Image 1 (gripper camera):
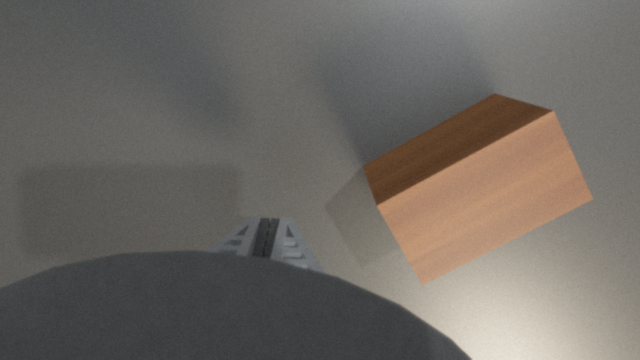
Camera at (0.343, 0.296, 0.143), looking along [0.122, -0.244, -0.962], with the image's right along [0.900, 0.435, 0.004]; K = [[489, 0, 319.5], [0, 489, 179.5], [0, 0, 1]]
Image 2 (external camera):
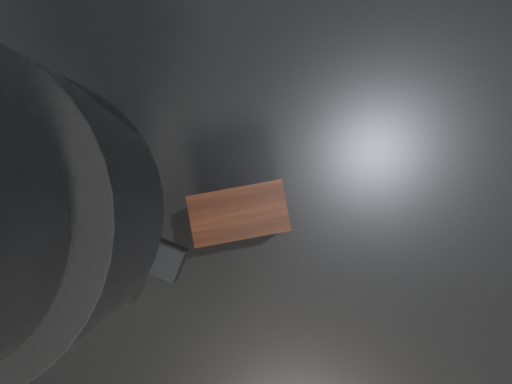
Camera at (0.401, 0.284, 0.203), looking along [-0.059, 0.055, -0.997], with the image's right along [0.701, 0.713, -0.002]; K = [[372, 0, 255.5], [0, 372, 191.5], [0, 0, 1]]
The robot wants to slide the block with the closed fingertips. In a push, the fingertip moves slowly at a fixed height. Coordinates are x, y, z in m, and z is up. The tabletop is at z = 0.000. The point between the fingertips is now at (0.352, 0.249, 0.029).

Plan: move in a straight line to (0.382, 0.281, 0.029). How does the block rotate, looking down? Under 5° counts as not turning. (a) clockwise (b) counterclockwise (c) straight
a

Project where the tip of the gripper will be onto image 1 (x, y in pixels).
(437, 171)

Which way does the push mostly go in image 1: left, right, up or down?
right

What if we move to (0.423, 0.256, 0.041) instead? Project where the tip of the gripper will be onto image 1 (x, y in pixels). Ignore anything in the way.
(543, 344)
